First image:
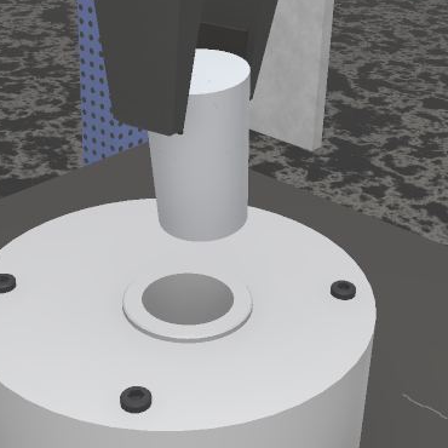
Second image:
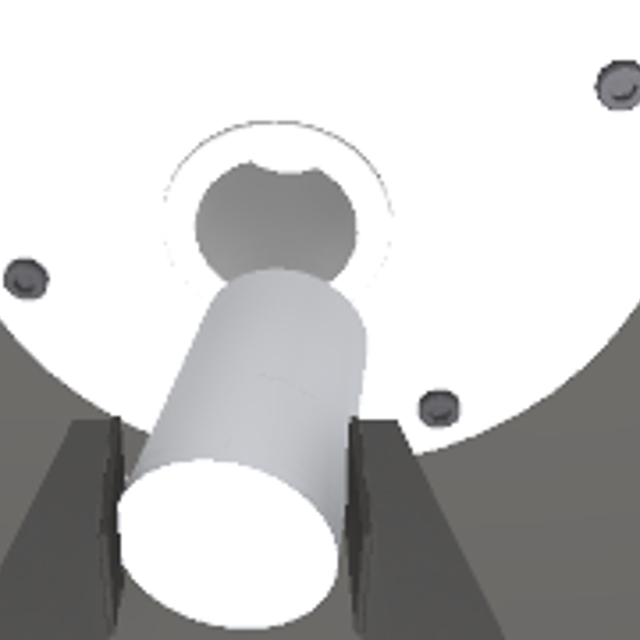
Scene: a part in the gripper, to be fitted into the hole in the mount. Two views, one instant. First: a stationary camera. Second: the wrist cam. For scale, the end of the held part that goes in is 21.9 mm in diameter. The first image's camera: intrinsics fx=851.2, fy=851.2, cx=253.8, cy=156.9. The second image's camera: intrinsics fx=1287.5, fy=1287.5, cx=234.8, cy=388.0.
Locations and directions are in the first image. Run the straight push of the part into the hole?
Not yet. Tilt the part's rear end 4° to the right and 6° further from the camera, pivoting on its tip. Move the part 3.1 mm to the left and 0.8 mm nearer to the camera. Then guide it straight in.
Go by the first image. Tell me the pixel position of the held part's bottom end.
(203, 215)
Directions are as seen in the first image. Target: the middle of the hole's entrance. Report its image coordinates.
(188, 297)
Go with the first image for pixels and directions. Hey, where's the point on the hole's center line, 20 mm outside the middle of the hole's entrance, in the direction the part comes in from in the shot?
(189, 225)
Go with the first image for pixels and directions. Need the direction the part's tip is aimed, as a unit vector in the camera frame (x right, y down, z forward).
[0.01, 0.87, 0.50]
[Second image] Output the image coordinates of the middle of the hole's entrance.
(275, 230)
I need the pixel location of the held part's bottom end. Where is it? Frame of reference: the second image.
(284, 340)
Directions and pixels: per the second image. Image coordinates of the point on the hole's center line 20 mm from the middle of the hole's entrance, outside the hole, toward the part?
(267, 314)
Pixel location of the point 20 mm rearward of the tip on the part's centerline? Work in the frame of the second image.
(254, 443)
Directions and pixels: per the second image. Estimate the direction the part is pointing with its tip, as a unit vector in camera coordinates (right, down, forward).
[0.20, -0.60, 0.78]
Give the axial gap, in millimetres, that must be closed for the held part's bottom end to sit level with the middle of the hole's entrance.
22.2 mm
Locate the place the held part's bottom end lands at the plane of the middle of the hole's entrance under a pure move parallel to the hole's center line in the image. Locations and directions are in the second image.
(292, 245)
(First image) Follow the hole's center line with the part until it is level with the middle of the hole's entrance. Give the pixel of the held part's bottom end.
(200, 296)
